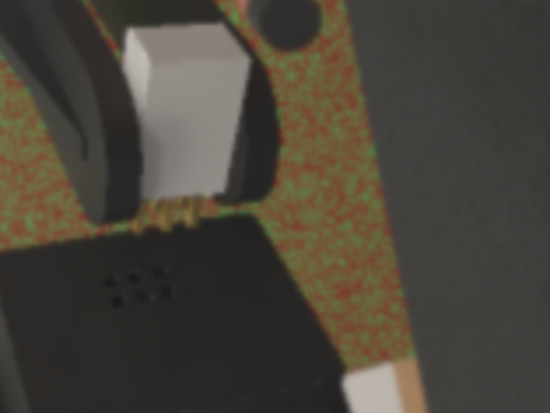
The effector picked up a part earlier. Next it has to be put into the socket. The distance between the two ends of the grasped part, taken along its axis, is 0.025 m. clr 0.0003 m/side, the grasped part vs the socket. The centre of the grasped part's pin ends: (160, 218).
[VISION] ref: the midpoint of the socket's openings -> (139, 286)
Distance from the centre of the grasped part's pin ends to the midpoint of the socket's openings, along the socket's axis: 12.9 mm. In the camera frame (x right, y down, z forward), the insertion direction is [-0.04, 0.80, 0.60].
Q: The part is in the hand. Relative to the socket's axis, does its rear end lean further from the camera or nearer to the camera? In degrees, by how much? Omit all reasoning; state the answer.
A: Further, 4°
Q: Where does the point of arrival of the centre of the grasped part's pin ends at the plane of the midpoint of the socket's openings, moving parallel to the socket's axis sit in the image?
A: (151, 290)
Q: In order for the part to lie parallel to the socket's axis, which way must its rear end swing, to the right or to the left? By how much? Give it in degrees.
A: Left, 1°
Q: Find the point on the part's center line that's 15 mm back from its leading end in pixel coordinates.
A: (176, 118)
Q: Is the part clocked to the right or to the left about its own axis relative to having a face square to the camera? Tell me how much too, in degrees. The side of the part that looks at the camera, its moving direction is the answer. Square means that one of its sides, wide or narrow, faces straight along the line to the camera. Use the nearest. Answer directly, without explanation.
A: Right, 24°
